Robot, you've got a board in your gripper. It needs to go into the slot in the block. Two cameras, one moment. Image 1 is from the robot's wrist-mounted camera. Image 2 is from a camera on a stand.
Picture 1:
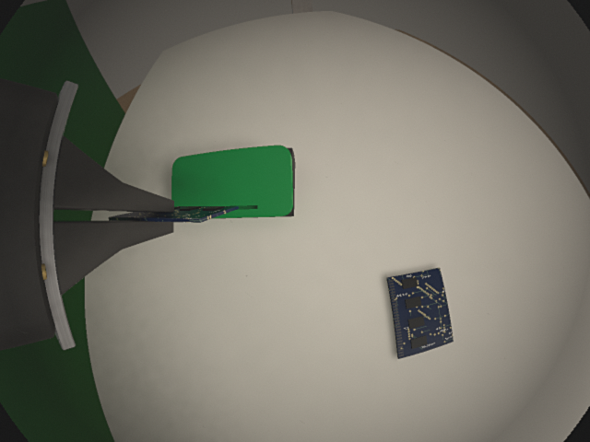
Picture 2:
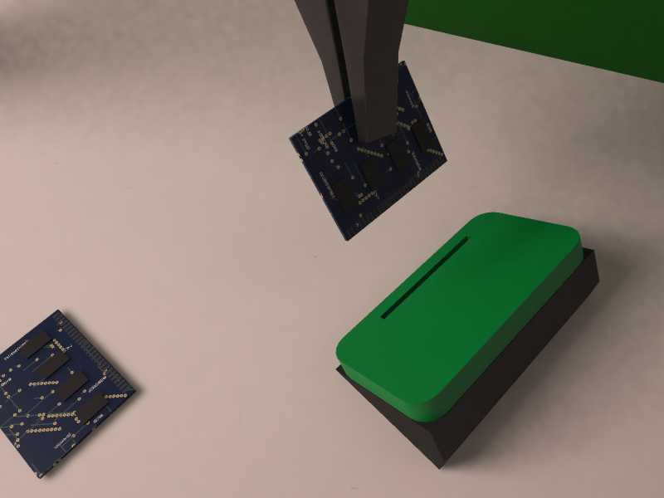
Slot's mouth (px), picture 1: (221, 208)
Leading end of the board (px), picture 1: (195, 207)
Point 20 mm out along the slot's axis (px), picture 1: (209, 208)
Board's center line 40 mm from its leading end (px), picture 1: (151, 217)
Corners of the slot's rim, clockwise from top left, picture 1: (190, 208), (257, 205), (257, 208), (190, 211)
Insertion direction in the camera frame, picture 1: [0.08, -0.03, 1.00]
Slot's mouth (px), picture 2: (427, 275)
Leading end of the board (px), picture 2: (398, 199)
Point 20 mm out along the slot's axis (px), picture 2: (413, 239)
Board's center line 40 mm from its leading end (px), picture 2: (354, 108)
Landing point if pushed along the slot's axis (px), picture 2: (428, 275)
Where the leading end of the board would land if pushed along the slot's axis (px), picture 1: (221, 208)

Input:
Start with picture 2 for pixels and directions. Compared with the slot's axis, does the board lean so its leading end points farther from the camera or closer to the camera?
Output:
Closer

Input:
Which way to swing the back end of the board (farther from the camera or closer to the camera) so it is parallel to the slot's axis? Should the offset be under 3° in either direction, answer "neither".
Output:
Closer

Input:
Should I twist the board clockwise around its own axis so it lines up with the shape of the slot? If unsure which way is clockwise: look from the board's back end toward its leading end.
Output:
No

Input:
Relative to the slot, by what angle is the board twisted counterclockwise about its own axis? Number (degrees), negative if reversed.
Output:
-2
